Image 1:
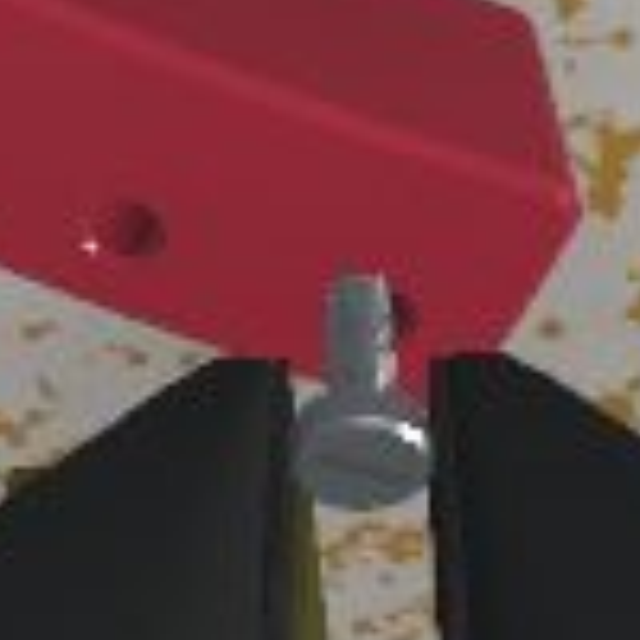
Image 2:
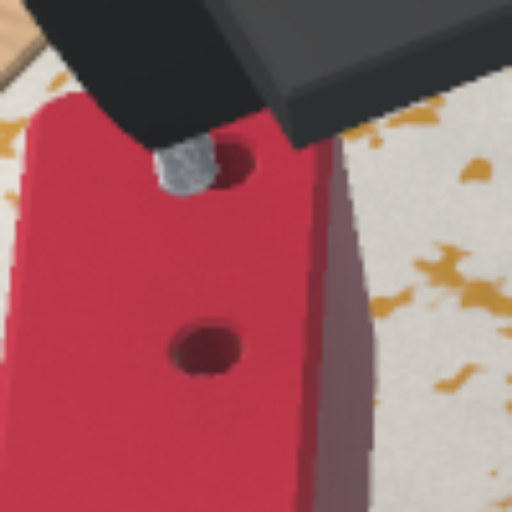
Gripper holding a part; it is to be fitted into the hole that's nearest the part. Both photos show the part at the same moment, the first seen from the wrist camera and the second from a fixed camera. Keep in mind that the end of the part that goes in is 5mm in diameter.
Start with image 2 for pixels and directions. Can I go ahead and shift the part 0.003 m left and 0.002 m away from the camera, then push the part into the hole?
Not yet. That move goes the wrong way. Shift the part 0.003 m right and 0.002 m away from the camera. Then slide it straight in.
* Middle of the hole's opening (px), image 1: (376, 319)
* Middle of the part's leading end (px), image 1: (358, 295)
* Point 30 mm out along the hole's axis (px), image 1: (384, 581)
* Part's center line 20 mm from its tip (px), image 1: (361, 461)
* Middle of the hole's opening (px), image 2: (222, 161)
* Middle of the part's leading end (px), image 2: (188, 176)
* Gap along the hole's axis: 0.001 m
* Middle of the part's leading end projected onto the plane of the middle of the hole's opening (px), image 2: (189, 186)
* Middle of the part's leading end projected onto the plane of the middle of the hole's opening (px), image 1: (358, 287)
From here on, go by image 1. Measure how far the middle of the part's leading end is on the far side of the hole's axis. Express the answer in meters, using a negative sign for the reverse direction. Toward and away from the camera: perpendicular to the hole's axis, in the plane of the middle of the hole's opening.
-0.003
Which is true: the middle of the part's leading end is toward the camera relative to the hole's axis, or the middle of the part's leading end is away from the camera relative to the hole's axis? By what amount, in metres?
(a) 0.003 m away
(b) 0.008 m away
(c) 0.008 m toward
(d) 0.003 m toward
d
